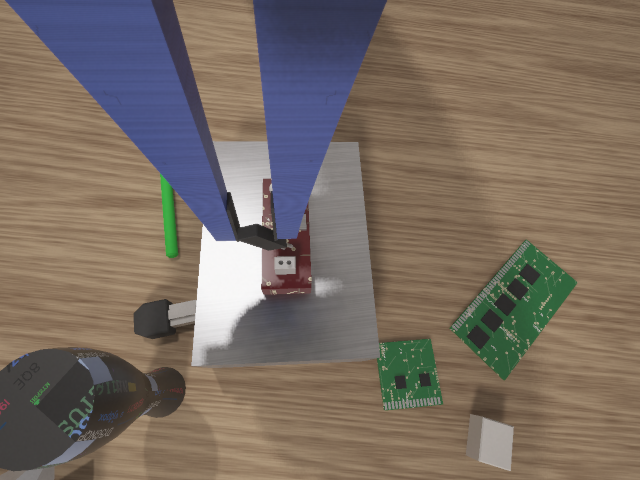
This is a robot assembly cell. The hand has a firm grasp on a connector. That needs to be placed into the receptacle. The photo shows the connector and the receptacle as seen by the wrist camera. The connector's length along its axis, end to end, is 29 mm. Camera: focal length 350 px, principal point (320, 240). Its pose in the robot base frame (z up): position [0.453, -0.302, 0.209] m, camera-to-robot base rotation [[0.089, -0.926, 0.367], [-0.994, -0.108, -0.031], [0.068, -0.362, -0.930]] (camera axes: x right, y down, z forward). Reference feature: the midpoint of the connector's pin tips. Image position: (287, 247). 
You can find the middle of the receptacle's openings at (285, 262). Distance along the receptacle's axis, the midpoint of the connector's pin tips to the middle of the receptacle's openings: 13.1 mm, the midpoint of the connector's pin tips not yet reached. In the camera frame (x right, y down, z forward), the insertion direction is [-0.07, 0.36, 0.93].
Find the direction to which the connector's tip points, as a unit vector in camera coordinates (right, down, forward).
[0.39, 0.20, 0.90]
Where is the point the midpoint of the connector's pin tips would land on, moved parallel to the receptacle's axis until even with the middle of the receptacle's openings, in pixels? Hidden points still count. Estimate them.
(288, 257)
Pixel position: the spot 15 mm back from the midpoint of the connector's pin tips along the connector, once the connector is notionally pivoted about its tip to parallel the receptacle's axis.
(287, 233)
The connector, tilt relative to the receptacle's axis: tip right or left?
Right
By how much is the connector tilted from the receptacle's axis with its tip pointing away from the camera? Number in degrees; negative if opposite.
6
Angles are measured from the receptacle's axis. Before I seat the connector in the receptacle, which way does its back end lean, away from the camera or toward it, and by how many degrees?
Toward the camera, by 6 degrees.
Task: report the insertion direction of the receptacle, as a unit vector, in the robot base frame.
[0.00, 0.00, -1.00]
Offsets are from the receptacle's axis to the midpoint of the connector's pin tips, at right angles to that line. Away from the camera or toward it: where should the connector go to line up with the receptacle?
Toward it
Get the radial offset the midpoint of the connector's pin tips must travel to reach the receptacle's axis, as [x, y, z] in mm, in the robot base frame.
[-2.4, 1.2, 0.0]
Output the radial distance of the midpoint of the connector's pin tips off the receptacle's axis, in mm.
3
